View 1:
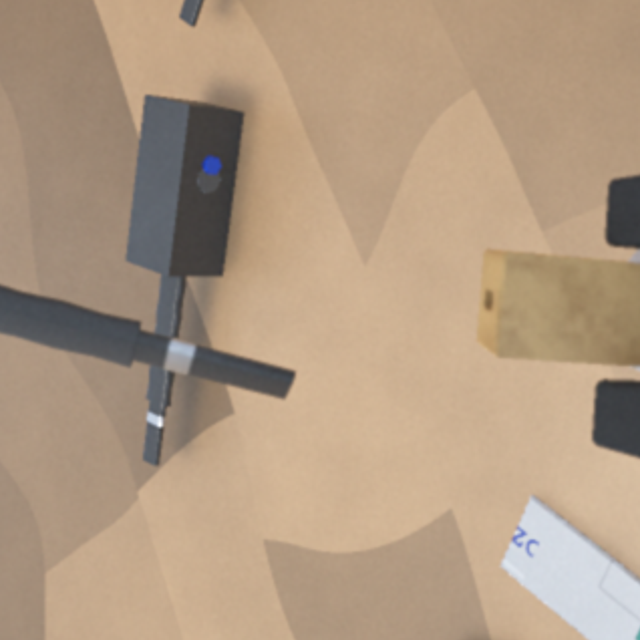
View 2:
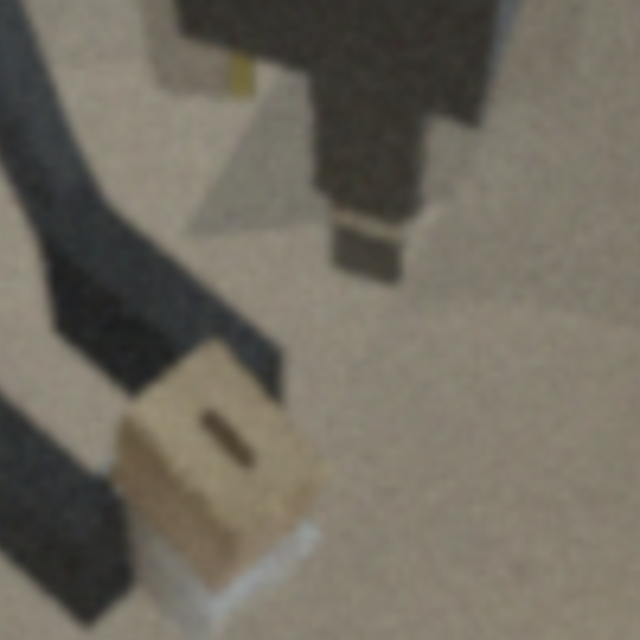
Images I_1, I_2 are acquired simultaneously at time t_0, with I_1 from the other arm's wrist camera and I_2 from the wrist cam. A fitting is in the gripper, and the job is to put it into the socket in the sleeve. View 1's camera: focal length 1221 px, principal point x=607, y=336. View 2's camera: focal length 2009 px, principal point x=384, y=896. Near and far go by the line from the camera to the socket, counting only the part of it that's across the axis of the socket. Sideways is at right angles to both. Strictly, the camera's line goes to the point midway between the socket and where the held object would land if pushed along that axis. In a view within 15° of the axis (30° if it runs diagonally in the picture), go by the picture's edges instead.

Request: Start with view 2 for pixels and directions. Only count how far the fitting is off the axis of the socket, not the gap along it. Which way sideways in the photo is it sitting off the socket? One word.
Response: right
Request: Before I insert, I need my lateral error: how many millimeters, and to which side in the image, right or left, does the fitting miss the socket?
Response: 5 mm, right
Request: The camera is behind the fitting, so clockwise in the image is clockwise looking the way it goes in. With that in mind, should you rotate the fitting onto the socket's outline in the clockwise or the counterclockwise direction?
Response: Rotate it in the clockwise direction.
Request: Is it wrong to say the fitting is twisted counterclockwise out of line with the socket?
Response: No
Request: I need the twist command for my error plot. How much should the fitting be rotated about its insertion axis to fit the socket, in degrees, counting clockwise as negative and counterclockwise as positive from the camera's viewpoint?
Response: -30°
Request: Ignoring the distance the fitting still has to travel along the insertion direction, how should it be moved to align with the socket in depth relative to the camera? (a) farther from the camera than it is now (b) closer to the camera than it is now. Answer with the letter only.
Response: b
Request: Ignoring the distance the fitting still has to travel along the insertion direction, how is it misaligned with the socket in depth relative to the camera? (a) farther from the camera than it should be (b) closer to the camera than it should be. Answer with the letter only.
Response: a
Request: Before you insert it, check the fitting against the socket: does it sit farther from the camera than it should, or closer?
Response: Farther
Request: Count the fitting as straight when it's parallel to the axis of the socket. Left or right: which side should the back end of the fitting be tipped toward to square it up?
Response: Right
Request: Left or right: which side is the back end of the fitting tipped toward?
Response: Left
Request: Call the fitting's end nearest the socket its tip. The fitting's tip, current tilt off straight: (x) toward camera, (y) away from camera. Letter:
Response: y
